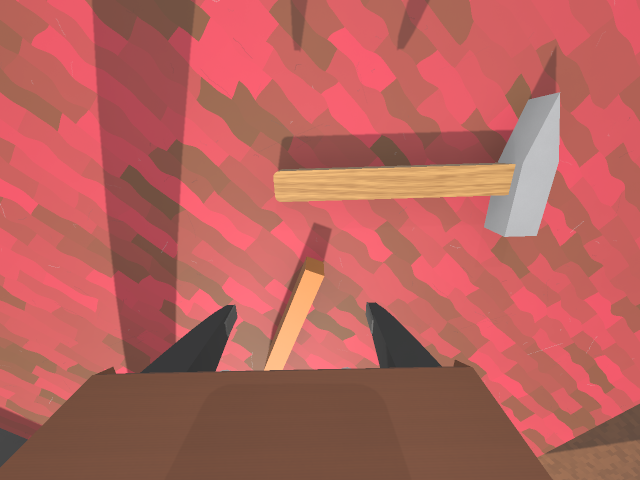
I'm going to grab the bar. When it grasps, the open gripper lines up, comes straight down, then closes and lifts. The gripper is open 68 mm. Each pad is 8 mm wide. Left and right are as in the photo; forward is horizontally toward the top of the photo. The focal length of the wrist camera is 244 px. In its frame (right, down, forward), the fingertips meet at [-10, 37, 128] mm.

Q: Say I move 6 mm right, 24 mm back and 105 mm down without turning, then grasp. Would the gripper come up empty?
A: No.

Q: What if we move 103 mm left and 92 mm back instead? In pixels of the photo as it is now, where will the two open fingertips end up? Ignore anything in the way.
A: [96, 430] and [200, 427]

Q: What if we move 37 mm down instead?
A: [253, 276] and [355, 274]
